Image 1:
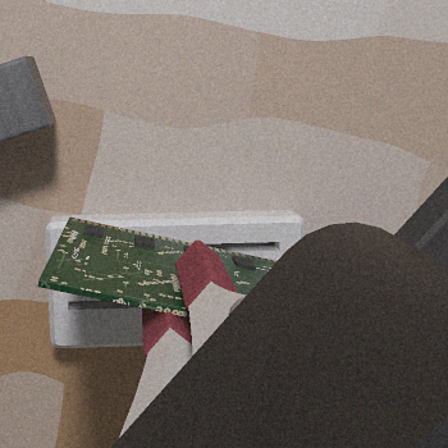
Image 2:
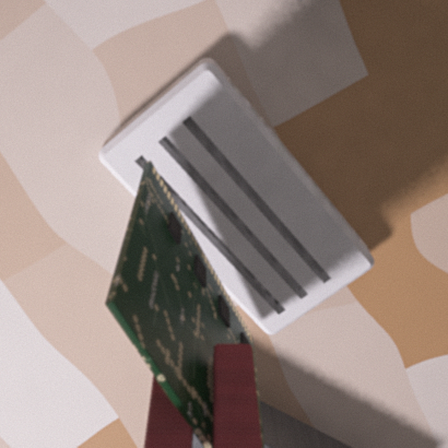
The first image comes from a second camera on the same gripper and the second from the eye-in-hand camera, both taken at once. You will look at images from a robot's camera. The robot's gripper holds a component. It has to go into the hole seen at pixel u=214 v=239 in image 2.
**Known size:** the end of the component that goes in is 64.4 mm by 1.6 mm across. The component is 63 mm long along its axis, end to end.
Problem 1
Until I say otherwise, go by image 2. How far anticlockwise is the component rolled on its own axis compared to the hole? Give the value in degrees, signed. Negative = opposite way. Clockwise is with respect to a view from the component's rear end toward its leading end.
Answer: -13

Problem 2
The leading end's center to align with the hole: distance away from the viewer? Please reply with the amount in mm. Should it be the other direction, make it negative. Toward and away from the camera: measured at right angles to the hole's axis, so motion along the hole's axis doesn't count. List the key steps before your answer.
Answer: Image 2: leading end at (203, 255), hole at (214, 239)
Image 1: leading end at (176, 242), hole at (173, 249)
Let g be the gap along the axis, d the offset away from image 2's camera, and s the offset to the right in image 2
s ≈ -3.3 mm
In image 2 it looks 4.4 mm out along the axis: 0.45 g + 0.89 d + 0.02 s = 4.4
In image 1 it looks -1.7 mm out along the axis: 0.29 g - 0.79 d + 0.54 s = -1.7
Solving: g = 5.9 mm, d = 2.1 mm
Answer: -2.1

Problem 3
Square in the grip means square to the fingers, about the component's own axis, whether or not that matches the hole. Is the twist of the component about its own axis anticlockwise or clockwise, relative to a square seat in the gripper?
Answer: anticlockwise

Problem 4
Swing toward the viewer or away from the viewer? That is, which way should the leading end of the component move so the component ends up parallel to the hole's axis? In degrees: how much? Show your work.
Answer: Leading end at (203, 255)
50 mm back along its center line: (200, 383)
If it were straight, that would be at (202, 375)
The difference has a component of 8.3 px away from the viewer
At about 3.99 px/mm, that's 8.3 / 3.99 = 2.1 mm
Its rear end leans asin(2.1 / 50) = 2° that way, so its leading end points toward the viewer
Answer: away, 2°

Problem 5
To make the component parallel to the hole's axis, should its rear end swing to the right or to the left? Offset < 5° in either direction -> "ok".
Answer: ok
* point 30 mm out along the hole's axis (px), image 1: (183, 281)
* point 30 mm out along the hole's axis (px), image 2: (216, 296)
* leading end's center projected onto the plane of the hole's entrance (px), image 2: (203, 246)
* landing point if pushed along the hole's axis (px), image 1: (174, 236)

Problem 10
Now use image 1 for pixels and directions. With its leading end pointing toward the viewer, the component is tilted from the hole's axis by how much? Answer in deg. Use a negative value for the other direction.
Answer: -2
